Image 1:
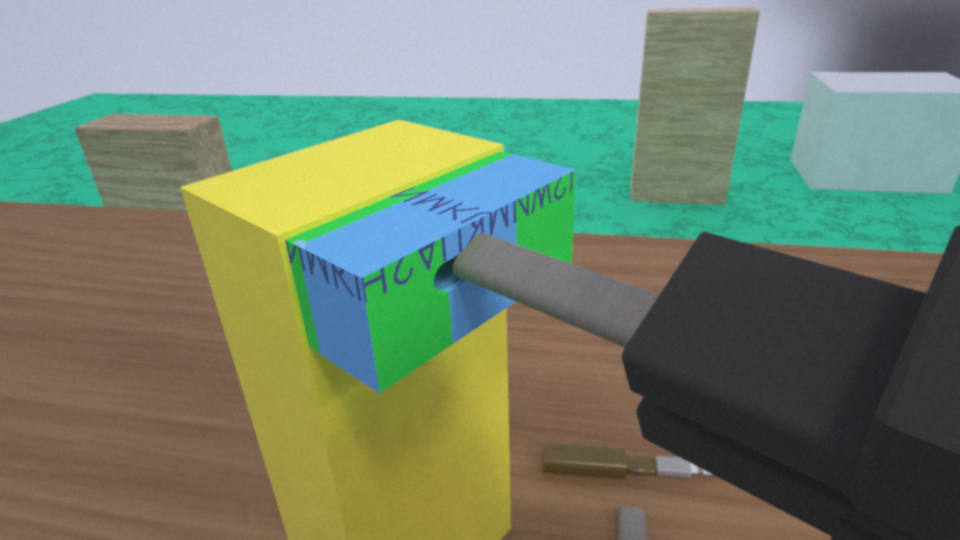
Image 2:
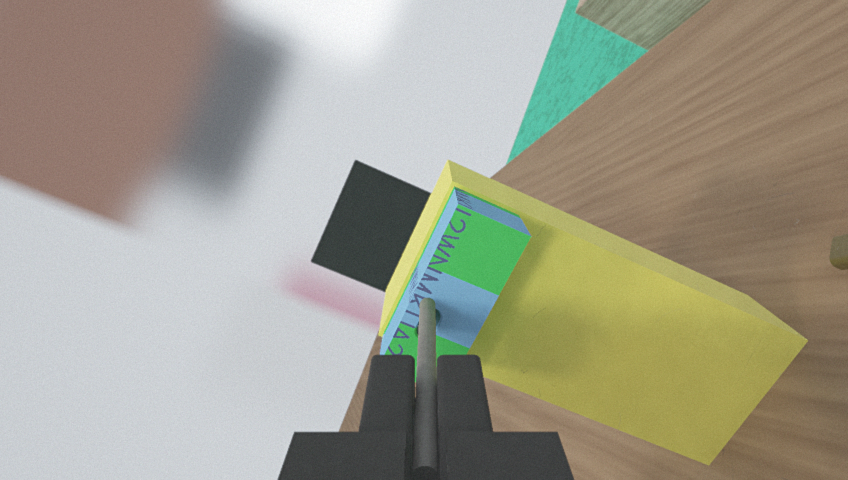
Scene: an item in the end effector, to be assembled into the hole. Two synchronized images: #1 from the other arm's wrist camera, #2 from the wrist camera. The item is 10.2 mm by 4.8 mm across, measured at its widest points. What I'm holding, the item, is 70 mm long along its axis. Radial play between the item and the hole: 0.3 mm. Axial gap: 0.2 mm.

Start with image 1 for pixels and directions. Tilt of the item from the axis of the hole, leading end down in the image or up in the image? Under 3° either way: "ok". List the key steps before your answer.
Leading end at (470,254)
30 mm back along its center line: (608,308)
If it were straight, that would be at (608,309)
The difference has a component of 1.1 px up in the image
At about 6.28 px/mm, that's 1.1 / 6.28 = 0.2 mm
Its tail end leans asin(0.2 / 30) = 0° that way
=> ok
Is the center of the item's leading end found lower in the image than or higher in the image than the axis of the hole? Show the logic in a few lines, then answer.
Leading end at (470,254), hole at (456,271)
Gap along the axis ≈ 0.2 mm
Pushed straight in, it lands at (469,254)
Its miss has a component of 21.0 px up in the image
Scale that way ≈ 5.31 px/mm
Offset = 21.0 / 5.31 = 4.0 mm
=> higher
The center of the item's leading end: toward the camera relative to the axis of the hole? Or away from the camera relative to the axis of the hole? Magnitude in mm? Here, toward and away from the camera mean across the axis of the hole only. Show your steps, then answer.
Image 1: leading end at (470,254), hole at (456,271)
Image 2: leading end at (427,312), hole at (428,324)
Let g be the gap along the axis, d the offset away from image 1's camera, and s the offset downward in image 1
s ≈ -4.0 mm
In image 1 it looks 1.2 mm out along the axis: 0.78 g + 0.62 d + 0.01 s = 1.2
In image 2 it looks -0.2 mm across the axis (right is positive): 0.89 d + 0.45 s = -0.2
Solving: g = 0.2 mm, d = 1.8 mm
=> 1.8 mm away
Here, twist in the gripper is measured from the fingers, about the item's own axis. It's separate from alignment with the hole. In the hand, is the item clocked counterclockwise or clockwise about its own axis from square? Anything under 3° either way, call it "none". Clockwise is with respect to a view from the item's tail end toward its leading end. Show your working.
Across its leading end, its midline runs from (454,273) to (486,236)
Square in the fingers, that would run from (454,273) to (486,236)
So it's rolled about 0°
=> none
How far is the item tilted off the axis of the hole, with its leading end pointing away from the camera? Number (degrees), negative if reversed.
1
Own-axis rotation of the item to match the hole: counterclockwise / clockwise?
clockwise
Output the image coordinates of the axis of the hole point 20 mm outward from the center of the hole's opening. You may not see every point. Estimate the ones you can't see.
(542,308)
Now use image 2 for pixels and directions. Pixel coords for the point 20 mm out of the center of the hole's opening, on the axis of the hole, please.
(428,359)
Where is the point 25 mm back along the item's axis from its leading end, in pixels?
(426,355)
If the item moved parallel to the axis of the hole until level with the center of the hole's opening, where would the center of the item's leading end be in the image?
(427,312)
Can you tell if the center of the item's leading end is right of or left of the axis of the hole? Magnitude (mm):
0.2 mm left
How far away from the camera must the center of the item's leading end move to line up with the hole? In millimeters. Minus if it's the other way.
4.3
